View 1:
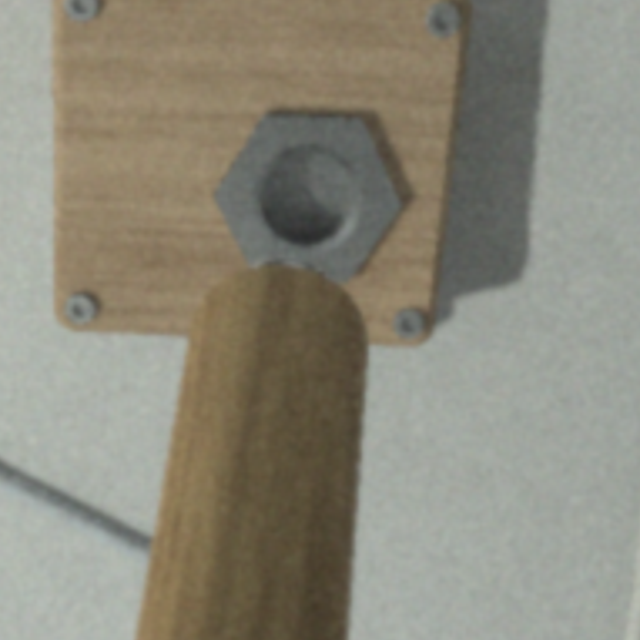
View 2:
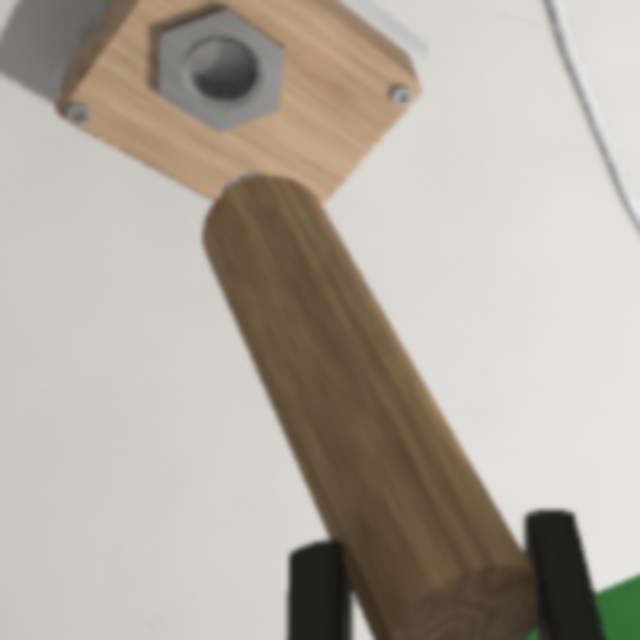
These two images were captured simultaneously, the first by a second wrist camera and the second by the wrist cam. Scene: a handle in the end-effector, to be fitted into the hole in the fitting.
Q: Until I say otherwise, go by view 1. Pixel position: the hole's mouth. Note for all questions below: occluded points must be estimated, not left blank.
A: (307, 201)

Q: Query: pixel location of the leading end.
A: (283, 303)

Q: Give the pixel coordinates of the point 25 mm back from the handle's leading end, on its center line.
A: (272, 396)

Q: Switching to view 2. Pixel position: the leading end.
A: (253, 207)

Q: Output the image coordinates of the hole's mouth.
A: (222, 74)

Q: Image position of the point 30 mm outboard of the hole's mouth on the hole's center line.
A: (222, 130)

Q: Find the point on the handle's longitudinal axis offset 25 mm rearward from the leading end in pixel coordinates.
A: (281, 262)

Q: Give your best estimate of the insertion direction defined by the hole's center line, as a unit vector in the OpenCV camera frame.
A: [-0.24, -0.62, 0.75]

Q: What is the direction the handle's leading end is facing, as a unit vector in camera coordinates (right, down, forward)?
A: [-0.44, -0.49, 0.76]

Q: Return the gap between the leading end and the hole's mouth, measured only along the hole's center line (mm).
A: 60.6 mm

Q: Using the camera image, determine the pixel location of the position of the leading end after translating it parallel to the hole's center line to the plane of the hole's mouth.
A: (248, 79)

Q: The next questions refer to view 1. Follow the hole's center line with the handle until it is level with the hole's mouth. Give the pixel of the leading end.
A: (273, 214)

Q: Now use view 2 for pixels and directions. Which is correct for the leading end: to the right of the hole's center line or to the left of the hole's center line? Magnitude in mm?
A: Right, 6.4 mm

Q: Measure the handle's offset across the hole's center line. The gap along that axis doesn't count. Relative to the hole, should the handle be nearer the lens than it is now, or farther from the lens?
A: Nearer

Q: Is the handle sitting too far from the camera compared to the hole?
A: Yes

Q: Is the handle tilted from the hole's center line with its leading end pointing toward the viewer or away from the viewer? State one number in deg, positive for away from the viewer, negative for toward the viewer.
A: 8

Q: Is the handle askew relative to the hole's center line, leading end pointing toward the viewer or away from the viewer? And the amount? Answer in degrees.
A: Away, 8°

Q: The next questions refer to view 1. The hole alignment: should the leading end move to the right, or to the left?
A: Right

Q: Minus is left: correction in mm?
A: 6.1 mm
